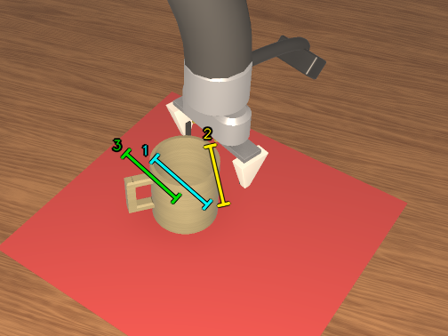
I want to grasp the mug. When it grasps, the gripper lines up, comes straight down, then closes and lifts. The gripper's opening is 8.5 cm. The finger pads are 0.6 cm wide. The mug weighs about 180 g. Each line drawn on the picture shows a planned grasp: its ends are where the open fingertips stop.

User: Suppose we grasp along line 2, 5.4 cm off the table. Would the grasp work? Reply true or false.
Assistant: false
